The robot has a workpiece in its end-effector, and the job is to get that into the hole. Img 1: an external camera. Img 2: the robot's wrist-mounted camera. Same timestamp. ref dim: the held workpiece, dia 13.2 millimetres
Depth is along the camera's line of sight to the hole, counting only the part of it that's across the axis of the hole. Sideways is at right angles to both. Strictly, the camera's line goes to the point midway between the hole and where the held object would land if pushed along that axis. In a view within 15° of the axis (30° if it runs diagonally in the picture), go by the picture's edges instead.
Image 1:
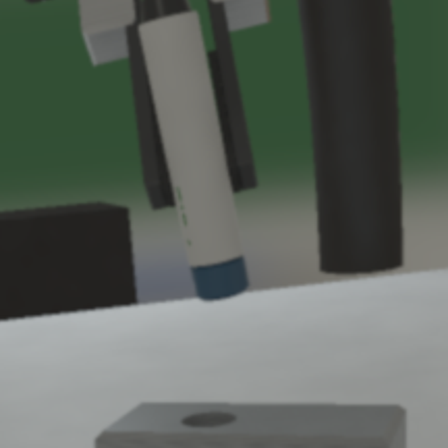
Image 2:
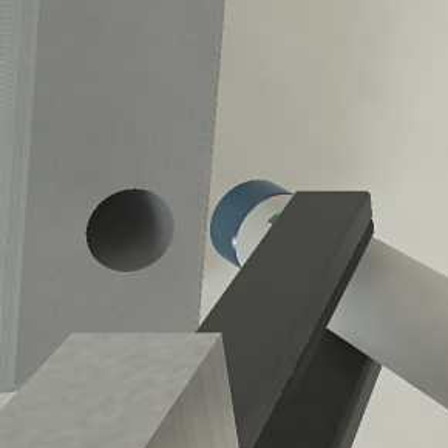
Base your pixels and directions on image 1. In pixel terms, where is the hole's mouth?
(208, 419)
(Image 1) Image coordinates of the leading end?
(223, 294)
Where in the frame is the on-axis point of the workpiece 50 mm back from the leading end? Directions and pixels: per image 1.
(179, 79)
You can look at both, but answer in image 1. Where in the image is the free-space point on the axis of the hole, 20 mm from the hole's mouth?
(203, 343)
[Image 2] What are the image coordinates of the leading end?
(248, 219)
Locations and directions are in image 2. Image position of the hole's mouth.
(131, 230)
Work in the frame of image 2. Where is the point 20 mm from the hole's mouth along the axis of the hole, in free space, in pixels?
(174, 255)
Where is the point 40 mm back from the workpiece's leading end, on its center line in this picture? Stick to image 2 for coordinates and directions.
(403, 313)
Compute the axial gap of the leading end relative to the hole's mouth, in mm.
33.0 mm
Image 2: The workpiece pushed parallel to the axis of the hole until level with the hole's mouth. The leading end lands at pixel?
(169, 183)
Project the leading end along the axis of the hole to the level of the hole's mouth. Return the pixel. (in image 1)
(232, 426)
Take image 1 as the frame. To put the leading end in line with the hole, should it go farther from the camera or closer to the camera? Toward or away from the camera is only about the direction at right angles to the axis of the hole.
Farther
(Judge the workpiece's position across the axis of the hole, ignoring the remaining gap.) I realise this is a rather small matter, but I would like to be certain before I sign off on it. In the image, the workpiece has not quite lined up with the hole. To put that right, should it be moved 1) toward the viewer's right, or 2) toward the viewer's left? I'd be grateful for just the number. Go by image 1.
2
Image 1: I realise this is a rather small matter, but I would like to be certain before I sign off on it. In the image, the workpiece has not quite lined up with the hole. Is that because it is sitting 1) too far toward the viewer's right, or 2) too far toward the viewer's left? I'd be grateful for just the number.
1
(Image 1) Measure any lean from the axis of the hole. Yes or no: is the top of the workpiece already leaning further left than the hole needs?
yes
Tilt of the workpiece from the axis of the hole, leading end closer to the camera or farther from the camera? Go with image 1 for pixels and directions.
Farther
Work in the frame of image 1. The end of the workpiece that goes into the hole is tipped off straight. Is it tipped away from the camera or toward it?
away
